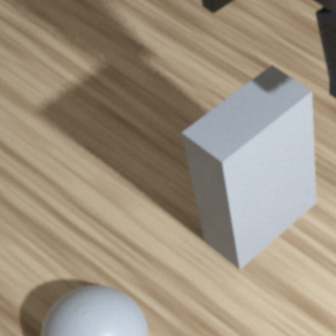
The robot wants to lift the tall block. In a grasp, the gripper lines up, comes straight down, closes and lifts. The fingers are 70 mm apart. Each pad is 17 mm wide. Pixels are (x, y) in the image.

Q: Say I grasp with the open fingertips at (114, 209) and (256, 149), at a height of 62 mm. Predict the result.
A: A finger hits the tall block on the way in.
